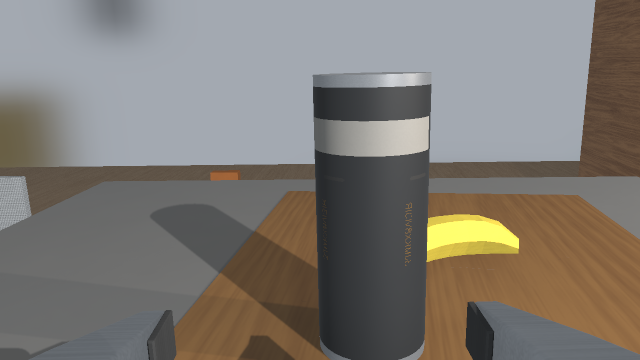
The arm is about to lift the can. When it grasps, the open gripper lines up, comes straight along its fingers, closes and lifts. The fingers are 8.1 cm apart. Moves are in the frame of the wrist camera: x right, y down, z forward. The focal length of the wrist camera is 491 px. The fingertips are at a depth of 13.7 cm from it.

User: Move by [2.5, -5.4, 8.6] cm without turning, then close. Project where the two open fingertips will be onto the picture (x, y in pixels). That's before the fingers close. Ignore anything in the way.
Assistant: [286, 154] and [465, 149]

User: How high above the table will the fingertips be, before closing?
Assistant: 9.9 cm

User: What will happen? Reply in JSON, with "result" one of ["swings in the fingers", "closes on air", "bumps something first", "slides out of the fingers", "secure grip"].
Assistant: {"result": "secure grip"}
